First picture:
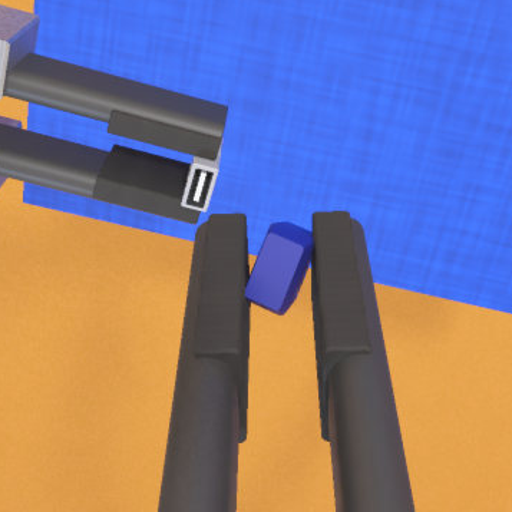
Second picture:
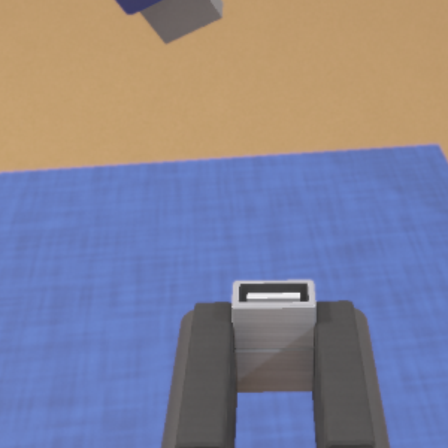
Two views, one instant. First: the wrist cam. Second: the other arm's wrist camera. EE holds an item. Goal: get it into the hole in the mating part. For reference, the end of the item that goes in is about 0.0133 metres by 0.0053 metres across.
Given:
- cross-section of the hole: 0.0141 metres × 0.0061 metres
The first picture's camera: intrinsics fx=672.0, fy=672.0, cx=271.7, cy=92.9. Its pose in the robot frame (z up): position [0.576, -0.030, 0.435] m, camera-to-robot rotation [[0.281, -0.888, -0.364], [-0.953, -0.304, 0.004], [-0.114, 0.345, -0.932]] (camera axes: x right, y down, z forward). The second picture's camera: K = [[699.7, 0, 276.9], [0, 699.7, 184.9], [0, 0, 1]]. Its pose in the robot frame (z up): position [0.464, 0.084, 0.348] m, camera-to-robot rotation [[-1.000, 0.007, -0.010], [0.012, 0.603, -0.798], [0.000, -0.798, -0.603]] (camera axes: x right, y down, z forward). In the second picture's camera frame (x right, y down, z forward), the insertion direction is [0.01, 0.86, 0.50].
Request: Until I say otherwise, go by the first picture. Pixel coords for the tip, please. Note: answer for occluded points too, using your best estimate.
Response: [293, 257]
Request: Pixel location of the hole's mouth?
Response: [199, 188]
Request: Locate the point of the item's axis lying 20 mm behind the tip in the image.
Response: [284, 263]
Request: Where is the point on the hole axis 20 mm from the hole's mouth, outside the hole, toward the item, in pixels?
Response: [192, 222]
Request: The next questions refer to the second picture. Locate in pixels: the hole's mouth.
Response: [273, 292]
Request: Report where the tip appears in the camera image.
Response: [194, 24]
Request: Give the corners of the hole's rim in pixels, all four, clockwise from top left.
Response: [239, 283], [307, 282], [309, 301], [238, 302]
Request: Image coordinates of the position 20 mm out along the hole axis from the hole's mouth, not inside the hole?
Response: [272, 208]
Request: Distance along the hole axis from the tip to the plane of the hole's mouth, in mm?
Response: 47.6 mm
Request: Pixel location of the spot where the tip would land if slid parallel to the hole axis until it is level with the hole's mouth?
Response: [208, 223]
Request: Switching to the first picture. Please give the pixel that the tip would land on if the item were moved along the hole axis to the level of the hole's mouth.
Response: [288, 168]
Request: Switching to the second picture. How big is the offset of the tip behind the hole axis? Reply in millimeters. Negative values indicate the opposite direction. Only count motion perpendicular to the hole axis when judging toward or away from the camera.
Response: 26.6
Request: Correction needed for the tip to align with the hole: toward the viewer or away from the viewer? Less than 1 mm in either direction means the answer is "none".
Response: Toward
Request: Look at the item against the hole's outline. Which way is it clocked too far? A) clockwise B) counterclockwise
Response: A
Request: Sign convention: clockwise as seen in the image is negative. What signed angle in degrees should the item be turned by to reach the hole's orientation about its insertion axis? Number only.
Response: 4
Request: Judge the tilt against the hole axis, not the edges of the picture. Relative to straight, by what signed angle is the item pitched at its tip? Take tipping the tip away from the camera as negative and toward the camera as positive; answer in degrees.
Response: -16°
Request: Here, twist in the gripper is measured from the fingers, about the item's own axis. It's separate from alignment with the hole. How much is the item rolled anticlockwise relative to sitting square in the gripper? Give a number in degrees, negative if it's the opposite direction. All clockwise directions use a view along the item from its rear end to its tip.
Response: -24
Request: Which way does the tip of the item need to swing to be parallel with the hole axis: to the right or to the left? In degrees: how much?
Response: 29° left
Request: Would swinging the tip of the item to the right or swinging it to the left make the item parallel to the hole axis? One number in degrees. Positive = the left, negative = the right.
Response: 29
